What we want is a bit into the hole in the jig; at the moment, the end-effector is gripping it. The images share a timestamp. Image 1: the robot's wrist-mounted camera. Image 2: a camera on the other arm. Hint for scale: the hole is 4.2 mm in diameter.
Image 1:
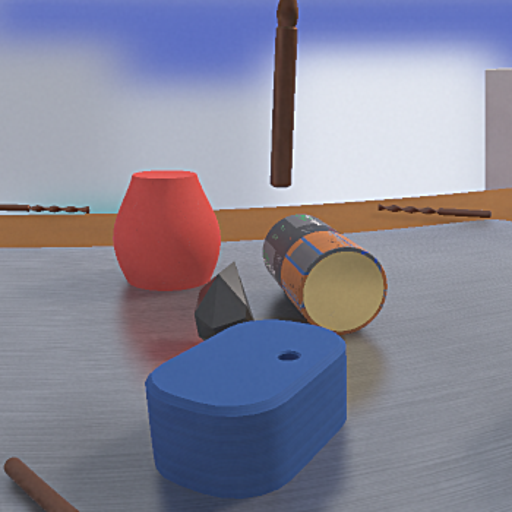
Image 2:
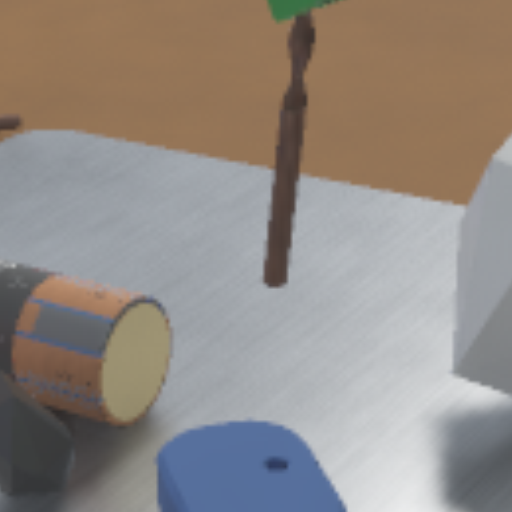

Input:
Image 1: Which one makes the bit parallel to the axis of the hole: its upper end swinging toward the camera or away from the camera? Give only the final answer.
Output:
Away
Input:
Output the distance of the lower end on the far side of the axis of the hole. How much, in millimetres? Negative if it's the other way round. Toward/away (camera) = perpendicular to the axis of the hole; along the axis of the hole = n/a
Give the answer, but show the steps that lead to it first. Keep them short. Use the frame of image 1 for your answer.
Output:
Image 1: lower end at x=280, y=186, hole at x=288, y=355
Image 2: lower end at x=274, y=283, hole at x=276, y=463
Let g be the gap along the axis, d the offset away from image 1's camera, and s the offset to the right in image 1
s ≈ -0.6 mm
In image 1 it looks 30.7 mm out along the axis: 0.92 g + 0.39 d = 30.7
In image 2 it looks -0.4 mm across the axis (right is positive): -0.71 d + 0.71 s = -0.4
Solving: g = 33.4 mm, d = 0.0 mm
So: 0.0
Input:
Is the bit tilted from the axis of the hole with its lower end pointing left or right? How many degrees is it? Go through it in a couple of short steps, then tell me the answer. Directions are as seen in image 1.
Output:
Lower end at x=280, y=186
30 mm back along its center line: x=287, y=20
If it were straight, that would be at x=279, y=21
The difference has a component of 7.4 px right
At about 5.56 px/mm, that's 7.4 / 5.56 = 1.3 mm
Its upper end leans asin(1.3 / 30) = 2° that way, so its lower end points left
So: Left, 2°
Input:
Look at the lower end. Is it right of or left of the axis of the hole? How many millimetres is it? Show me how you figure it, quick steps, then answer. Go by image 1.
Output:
Lower end at x=280, y=186, hole at x=288, y=355
Gap along the axis ≈ 33.5 mm
Pushed straight in, it lands at x=284, y=355
Its miss has a component of 3.2 px left
Scale that way ≈ 5.22 px/mm
Offset = 3.2 / 5.22 = 0.6 mm
So: Left, 0.6 mm
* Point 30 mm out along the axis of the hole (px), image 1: x=284, y=204
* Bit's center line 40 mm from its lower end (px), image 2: x=302, y=30
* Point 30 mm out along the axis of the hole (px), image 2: x=276, y=302
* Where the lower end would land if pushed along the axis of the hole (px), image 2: x=274, y=465
